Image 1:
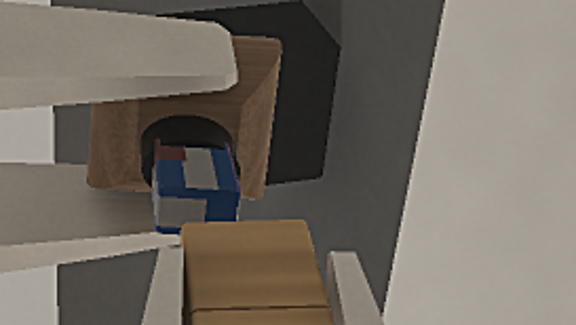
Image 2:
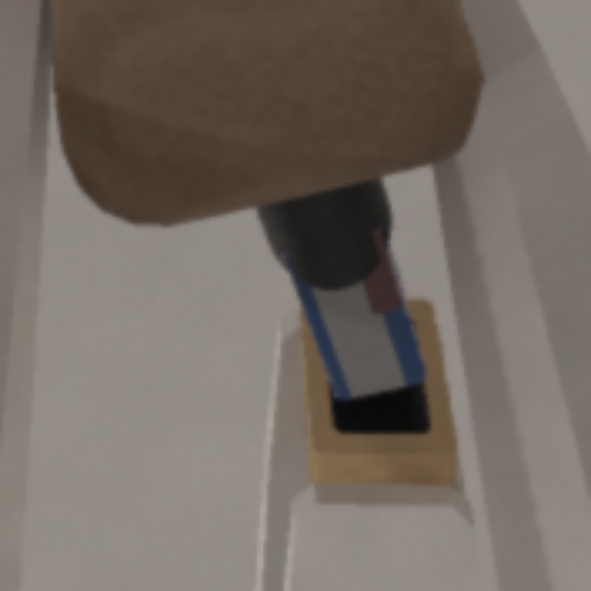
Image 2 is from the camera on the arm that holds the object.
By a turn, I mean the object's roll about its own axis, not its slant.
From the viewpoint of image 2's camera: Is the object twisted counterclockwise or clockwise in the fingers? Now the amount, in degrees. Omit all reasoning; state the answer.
5 degrees counterclockwise
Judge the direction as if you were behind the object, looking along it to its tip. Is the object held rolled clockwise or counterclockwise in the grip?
Counterclockwise
